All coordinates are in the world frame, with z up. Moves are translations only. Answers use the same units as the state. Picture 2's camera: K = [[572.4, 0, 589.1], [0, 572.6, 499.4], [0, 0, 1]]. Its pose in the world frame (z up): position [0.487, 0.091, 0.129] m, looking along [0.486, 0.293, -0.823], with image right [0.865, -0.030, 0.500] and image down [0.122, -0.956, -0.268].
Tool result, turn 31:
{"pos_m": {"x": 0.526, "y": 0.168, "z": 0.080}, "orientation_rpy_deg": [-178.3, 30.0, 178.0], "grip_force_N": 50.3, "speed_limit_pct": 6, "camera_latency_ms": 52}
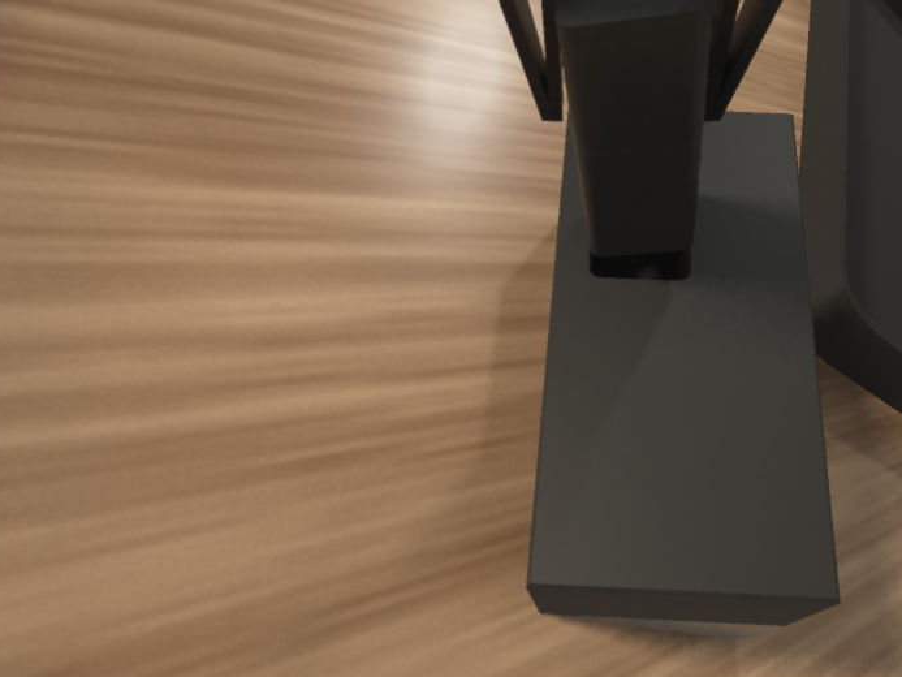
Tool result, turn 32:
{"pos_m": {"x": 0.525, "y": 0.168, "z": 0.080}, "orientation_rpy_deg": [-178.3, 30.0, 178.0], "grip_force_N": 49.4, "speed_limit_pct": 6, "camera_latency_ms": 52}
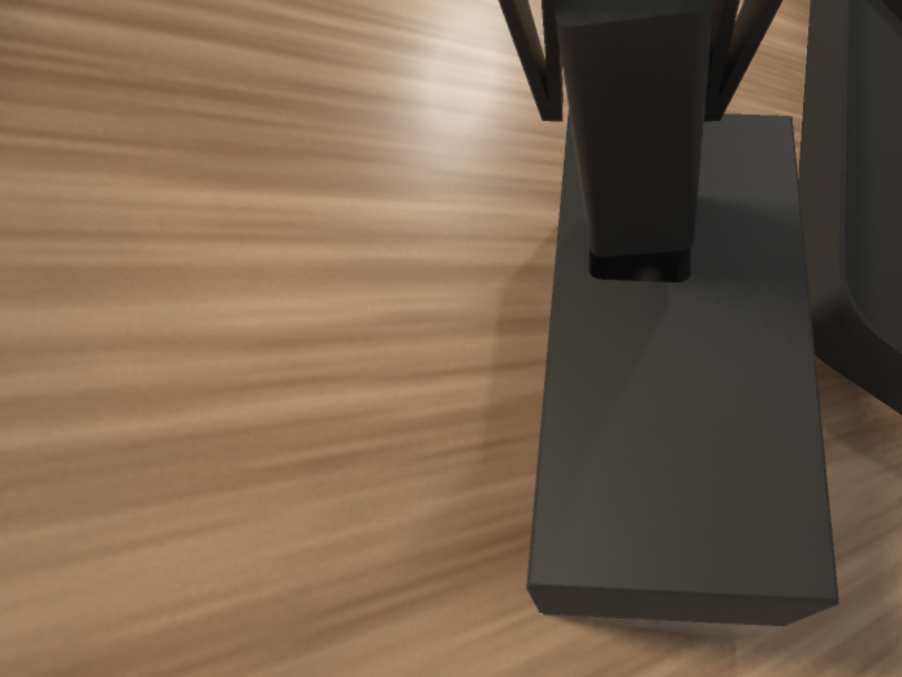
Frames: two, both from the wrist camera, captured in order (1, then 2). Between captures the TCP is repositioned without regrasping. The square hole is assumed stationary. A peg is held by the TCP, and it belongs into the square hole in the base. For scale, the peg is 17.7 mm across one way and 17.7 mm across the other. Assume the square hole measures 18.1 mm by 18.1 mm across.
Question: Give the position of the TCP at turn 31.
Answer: {"x": 0.526, "y": 0.168, "z": 0.080}

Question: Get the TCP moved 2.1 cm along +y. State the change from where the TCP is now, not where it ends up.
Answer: {"x": 0.000, "y": 0.021, "z": 0.000}
